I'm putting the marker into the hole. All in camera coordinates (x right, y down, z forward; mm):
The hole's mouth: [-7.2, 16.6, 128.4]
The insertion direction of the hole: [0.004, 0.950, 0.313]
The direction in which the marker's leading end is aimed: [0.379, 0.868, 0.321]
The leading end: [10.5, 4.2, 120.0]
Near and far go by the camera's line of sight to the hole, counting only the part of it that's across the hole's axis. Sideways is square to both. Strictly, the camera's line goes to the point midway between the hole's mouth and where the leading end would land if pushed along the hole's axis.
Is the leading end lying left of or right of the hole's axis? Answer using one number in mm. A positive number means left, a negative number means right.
-18
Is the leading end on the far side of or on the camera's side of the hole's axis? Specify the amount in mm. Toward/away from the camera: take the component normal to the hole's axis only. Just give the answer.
Camera's side, 4 mm
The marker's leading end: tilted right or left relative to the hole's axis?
Right
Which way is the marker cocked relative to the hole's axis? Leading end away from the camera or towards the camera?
Away
